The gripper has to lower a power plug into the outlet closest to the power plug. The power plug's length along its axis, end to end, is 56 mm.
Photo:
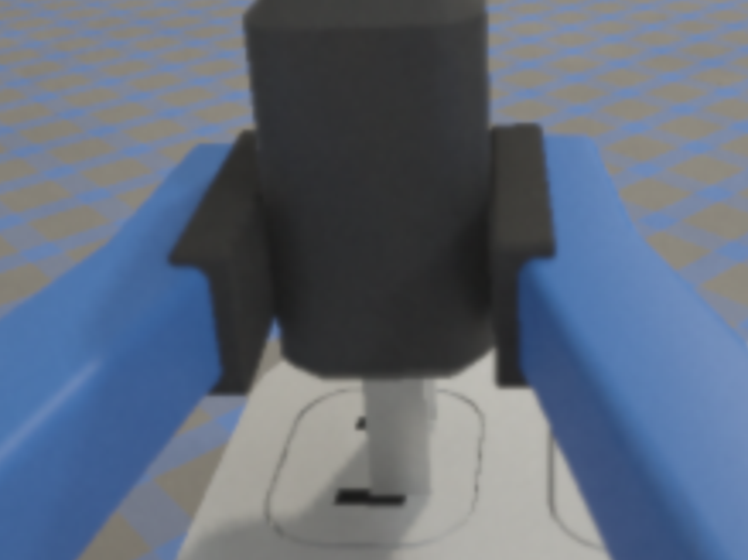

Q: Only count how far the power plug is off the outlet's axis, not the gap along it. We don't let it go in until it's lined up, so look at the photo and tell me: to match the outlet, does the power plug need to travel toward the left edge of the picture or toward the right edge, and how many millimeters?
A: Toward the left edge, 3 mm
